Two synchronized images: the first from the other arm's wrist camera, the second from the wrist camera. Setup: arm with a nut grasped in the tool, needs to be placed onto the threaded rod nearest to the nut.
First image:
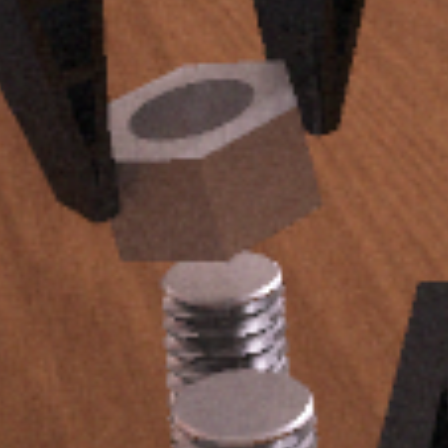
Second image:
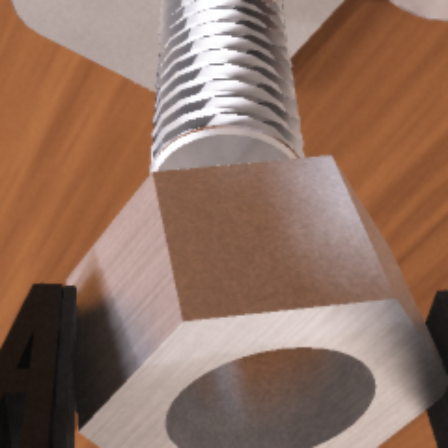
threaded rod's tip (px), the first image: [221, 274]
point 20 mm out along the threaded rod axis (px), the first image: [215, 172]
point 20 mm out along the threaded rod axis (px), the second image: [231, 304]
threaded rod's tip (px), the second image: [227, 187]
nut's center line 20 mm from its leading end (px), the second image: [269, 405]
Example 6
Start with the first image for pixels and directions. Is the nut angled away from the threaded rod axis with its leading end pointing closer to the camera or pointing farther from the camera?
farther
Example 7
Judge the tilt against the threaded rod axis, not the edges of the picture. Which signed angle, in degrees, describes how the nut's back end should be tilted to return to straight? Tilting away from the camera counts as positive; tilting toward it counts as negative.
+5°
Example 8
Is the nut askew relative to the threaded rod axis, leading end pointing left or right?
right
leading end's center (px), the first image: [217, 206]
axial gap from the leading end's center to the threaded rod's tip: 13.3 mm
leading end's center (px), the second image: [230, 261]
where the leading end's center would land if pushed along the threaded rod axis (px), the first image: [222, 274]
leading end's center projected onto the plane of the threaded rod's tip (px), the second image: [227, 187]
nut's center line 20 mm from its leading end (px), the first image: [192, 110]
